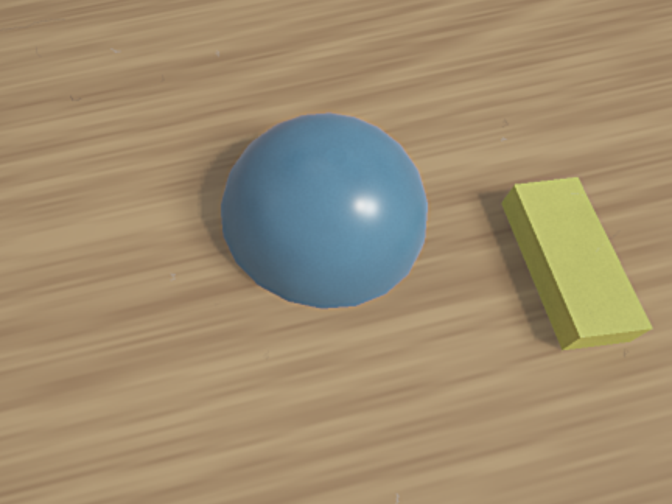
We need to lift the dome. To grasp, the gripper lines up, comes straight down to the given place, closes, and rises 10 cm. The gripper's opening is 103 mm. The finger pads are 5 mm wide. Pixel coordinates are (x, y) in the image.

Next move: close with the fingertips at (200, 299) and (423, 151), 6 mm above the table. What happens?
It's held firmly, and lifts cleanly.
